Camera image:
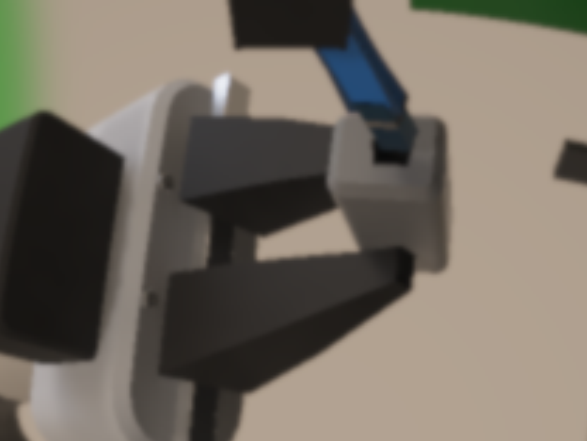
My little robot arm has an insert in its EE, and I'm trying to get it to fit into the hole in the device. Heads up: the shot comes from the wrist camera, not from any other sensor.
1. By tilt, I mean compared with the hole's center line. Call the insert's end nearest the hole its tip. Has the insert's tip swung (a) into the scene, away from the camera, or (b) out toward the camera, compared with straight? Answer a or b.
b
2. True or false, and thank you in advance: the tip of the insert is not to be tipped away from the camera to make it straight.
False
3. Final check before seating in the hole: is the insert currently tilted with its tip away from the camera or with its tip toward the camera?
It is tilted with its tip 5.5° toward the camera.
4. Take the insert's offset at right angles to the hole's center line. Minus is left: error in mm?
1.6 mm
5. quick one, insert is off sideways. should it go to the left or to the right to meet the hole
to the left
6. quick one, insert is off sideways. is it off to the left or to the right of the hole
to the right
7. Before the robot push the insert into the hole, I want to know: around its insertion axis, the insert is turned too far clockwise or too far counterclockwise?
Too far clockwise
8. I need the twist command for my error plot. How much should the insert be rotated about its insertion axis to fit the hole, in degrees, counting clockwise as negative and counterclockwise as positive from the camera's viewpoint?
8.0°
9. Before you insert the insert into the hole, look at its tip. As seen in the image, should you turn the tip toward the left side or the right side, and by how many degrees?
The left side, 9.8 degrees
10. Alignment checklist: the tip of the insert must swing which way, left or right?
left
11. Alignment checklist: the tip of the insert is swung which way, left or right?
right
